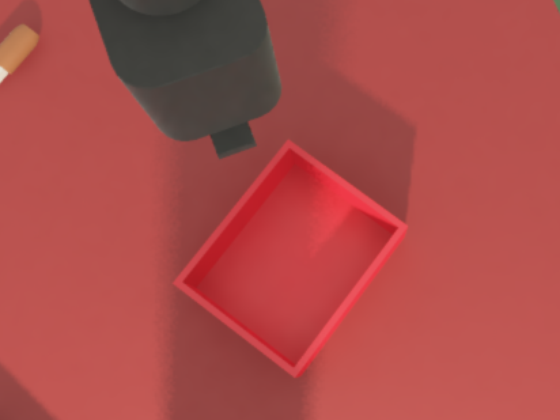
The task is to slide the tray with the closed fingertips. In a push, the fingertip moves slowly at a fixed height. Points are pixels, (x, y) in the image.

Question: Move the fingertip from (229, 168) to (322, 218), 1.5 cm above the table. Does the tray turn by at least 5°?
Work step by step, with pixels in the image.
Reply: In the image, it goes mostly right.
The center of mass is at (295, 260).
The push's line passes above the center of mass.
Pushing right, above the center of mass, turns it clockwise.
Answer: Yes.
